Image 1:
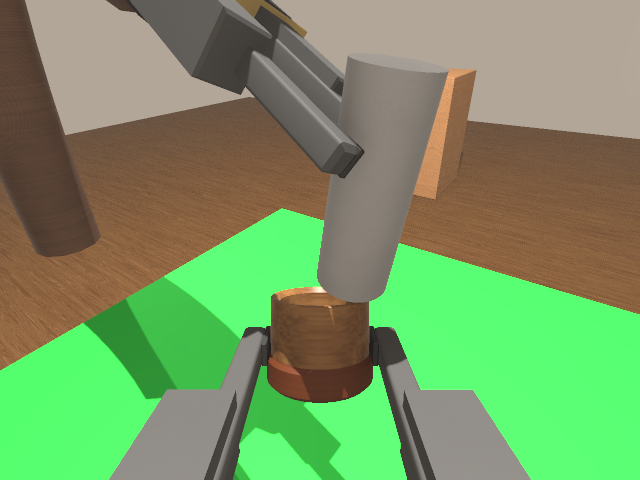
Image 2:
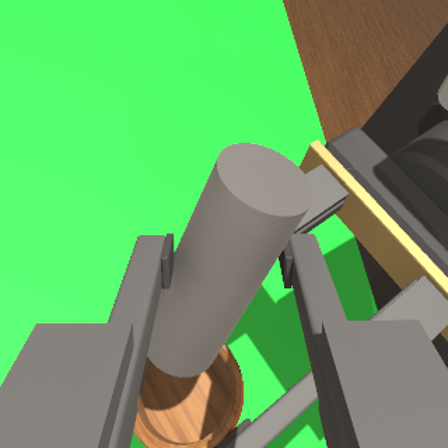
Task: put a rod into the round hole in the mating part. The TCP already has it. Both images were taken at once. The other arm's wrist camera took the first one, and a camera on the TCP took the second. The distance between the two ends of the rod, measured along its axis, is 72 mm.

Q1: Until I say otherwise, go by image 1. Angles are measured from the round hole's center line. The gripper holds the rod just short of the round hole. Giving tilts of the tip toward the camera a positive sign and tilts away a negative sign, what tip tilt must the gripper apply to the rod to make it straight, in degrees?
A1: +31°
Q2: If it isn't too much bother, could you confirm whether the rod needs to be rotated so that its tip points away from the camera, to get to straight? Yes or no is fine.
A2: No
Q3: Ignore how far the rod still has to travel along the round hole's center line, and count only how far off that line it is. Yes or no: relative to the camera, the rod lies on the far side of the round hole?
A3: No
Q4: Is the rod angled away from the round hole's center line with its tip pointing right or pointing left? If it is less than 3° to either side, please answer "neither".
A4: Left
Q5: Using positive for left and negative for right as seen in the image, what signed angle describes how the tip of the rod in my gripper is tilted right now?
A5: 8°
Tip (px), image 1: (351, 277)
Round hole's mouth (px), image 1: (319, 295)
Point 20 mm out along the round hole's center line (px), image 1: (319, 244)
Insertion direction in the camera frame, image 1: [0.00, 1.00, 0.05]
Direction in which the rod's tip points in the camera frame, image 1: [-0.12, 0.82, 0.55]
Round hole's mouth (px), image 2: (182, 387)
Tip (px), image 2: (180, 337)
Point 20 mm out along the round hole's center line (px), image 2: (176, 383)
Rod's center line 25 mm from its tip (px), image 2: (204, 290)
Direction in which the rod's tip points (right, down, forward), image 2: [-0.34, 0.79, 0.52]
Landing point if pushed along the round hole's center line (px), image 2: (181, 340)
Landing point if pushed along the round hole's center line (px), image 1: (351, 299)
